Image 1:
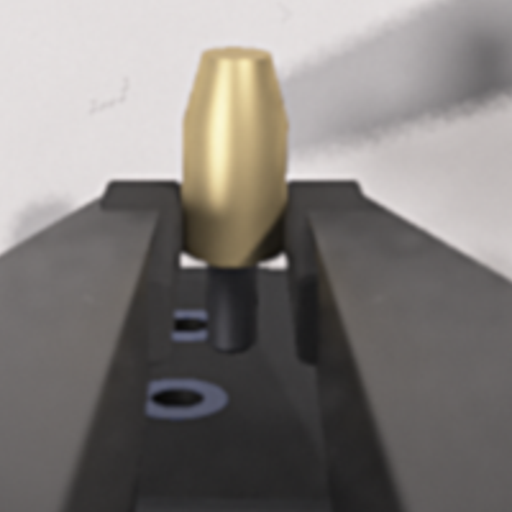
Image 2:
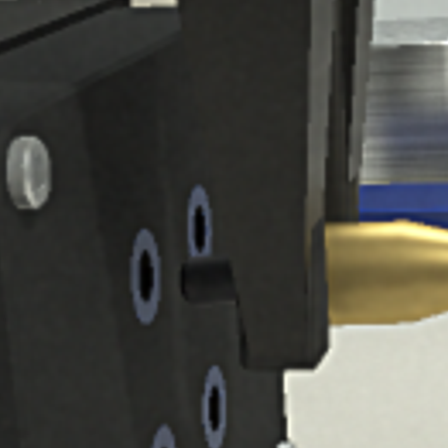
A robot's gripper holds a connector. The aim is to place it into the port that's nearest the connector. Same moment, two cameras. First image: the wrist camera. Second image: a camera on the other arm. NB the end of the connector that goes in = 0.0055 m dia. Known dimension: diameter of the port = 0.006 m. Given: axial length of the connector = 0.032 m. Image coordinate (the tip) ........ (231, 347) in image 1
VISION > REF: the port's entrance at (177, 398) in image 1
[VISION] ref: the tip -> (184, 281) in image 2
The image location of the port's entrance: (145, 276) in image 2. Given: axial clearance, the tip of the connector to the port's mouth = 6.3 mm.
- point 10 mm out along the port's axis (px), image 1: (177, 311)
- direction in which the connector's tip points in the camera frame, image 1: [-0.02, 0.95, 0.31]
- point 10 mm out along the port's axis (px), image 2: (230, 275)
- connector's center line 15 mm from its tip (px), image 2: (318, 275)
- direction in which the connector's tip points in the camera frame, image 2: [-0.95, 0.04, 0.31]
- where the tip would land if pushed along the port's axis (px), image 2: (129, 281)
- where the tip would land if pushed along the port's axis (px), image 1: (230, 402)

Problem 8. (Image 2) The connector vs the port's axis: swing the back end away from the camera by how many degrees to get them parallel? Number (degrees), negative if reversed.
1

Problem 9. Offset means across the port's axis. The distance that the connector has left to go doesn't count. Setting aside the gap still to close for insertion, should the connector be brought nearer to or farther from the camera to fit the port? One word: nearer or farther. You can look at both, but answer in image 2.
farther

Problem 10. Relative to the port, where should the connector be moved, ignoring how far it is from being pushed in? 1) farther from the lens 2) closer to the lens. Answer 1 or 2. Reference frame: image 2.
1

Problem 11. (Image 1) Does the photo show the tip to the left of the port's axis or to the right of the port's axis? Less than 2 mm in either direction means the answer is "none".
right

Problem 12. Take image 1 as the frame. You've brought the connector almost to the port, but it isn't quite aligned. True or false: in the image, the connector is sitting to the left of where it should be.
False
